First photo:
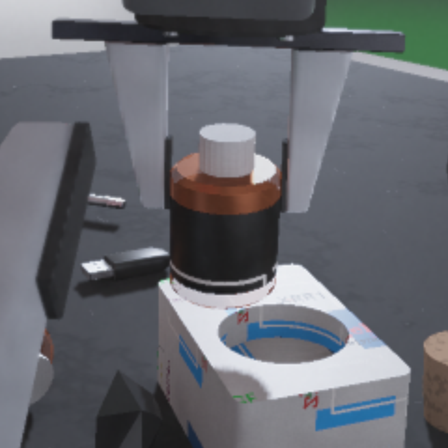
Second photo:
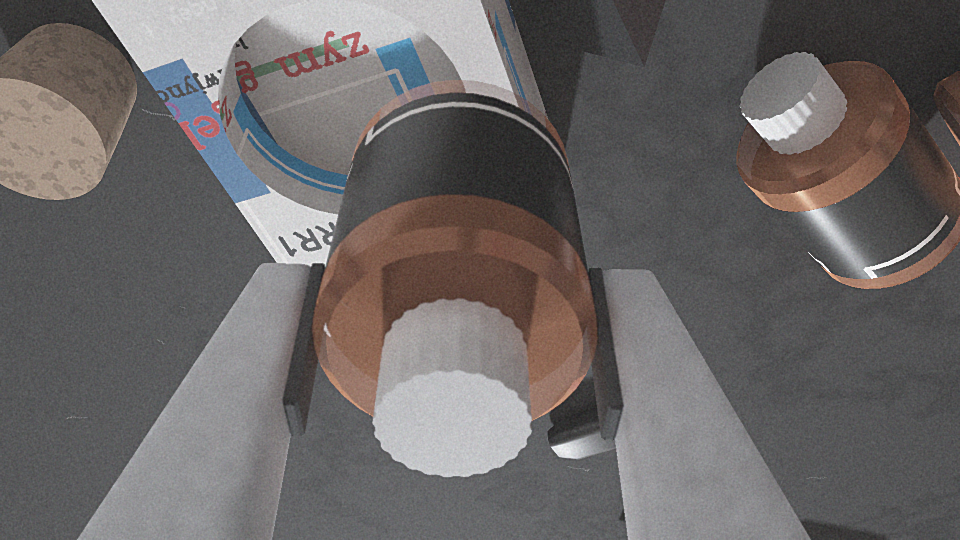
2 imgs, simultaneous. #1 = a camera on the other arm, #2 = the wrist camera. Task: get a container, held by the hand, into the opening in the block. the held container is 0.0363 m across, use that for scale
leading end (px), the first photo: (223, 285)
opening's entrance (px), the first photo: (283, 331)
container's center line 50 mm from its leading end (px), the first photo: (227, 148)
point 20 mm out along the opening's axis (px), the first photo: (285, 278)
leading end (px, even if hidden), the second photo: (460, 175)
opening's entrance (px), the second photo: (345, 119)
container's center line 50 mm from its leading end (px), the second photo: (453, 391)
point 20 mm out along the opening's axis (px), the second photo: (331, 184)
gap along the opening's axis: 17 mm
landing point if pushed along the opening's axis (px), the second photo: (461, 120)
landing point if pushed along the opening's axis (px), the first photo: (221, 331)

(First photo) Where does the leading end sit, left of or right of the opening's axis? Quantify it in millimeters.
left, 21 mm

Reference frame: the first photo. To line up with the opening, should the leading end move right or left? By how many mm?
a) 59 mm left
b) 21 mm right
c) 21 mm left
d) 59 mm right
b

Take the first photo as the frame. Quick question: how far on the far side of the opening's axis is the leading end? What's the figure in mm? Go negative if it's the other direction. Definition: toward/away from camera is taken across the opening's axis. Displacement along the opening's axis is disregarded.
-1

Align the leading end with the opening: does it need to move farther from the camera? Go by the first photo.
yes

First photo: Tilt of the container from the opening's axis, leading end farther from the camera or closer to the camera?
farther
